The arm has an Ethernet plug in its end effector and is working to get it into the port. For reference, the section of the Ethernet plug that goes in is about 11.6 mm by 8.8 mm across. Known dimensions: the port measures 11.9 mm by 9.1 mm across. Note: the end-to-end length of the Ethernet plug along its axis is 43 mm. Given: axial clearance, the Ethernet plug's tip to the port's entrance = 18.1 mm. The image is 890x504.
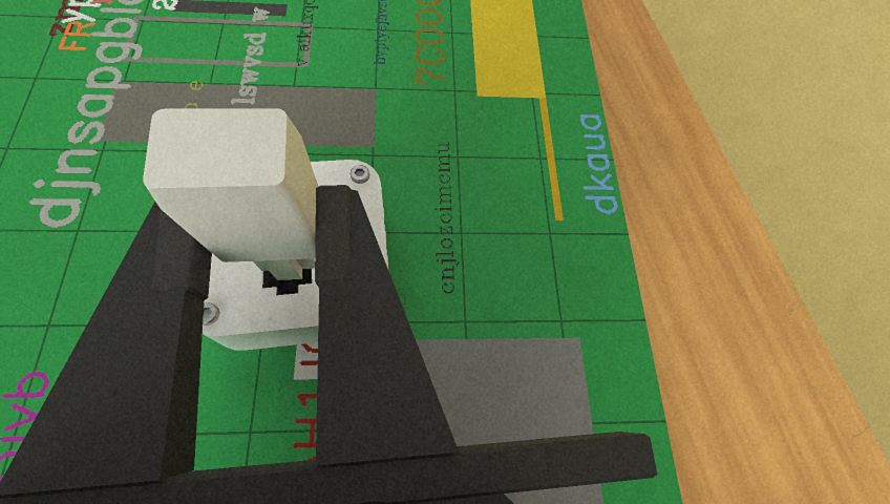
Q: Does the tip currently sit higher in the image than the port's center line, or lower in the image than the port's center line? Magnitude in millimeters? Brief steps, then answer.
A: Tip at (290, 255), port at (287, 273)
Gap along the axis ≈ 18.1 mm
Pushed straight in, it lands at (307, 282)
Its miss has a component of 9.5 px down in the image
Scale that way ≈ 3.8 px/mm
Offset = 9.5 / 3.8 = 2.5 mm
Final answer: lower, 2.5 mm
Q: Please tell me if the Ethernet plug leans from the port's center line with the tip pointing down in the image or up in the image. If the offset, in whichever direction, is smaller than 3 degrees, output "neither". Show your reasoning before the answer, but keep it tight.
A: Tip at (290, 255)
30 mm back along its center line: (249, 193)
If it were straight, that would be at (245, 180)
The difference has a component of 12.5 px down in the image
At about 5.74 px/mm, that's 12.5 / 5.74 = 2.2 mm
Its tail end leans asin(2.2 / 30) = 4° that way, so its tip points up in the image
Final answer: up
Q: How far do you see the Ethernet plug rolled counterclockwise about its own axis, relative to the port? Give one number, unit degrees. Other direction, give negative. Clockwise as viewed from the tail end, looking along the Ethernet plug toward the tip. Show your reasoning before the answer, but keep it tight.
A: Across its tip, its midline runs from (262, 256) to (318, 253)
Matched to the port, that would run from (262, 257) to (318, 252)
So it's rolled about 2° clockwise
Final answer: -2
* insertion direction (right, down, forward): [-0.07, 0.39, 0.92]
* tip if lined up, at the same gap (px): (267, 243)
